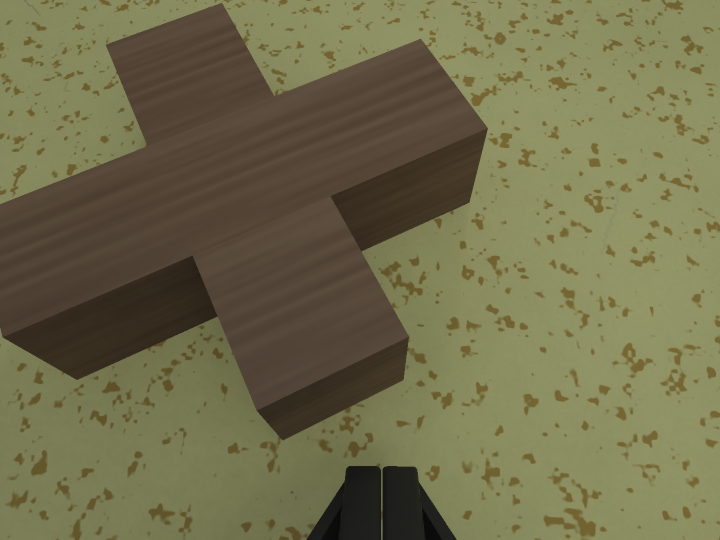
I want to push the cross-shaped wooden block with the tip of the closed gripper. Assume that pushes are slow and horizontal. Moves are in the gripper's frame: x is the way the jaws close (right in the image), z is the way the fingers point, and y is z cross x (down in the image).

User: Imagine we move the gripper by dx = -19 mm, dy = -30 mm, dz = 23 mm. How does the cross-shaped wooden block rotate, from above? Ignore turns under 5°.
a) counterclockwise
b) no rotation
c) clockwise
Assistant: b

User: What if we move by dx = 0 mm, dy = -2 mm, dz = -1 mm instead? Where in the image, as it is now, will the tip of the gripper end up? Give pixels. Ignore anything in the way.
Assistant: [381, 482]
